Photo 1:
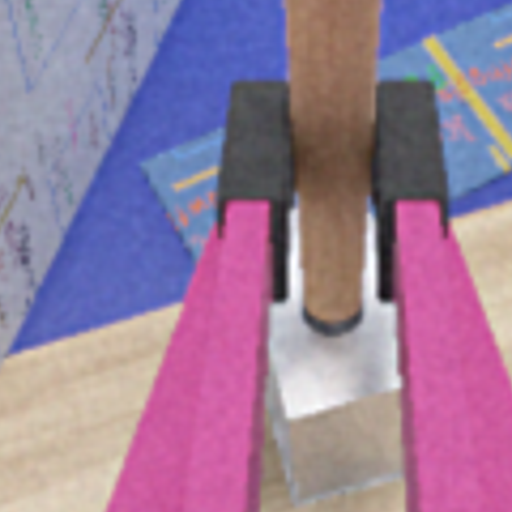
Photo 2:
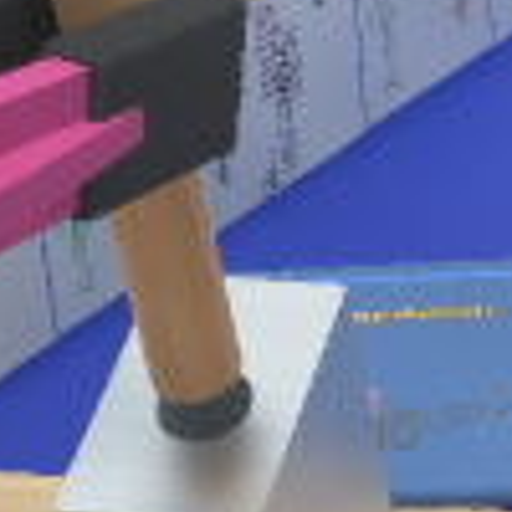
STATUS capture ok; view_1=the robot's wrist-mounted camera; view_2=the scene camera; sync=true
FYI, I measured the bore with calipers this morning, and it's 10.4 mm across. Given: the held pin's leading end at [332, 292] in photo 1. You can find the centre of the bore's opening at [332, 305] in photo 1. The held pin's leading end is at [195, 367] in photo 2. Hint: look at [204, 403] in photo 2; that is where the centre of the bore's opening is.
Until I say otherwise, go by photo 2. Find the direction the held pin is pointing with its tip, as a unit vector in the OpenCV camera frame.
[0.08, 0.84, 0.54]
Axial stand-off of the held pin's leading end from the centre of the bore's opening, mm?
5.3 mm
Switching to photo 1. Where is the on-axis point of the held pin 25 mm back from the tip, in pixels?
[332, 216]
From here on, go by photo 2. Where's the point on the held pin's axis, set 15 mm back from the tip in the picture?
[170, 263]
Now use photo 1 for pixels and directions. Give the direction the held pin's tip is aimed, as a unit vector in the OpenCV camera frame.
[0.00, 0.52, 0.86]
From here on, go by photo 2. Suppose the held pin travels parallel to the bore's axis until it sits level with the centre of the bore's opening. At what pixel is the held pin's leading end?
[204, 403]
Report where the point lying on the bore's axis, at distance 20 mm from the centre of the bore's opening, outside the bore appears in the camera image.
[171, 266]
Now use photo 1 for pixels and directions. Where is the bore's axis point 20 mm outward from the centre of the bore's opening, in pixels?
[332, 250]
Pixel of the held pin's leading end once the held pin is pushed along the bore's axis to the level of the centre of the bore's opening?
[332, 305]
